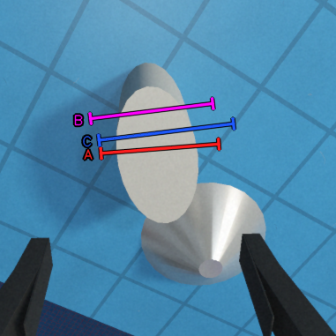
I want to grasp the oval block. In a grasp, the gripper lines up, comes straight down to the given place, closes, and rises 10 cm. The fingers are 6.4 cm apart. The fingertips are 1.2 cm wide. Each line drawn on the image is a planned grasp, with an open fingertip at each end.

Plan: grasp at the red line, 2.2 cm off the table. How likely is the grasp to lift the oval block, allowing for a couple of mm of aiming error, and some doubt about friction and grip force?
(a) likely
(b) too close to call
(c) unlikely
a
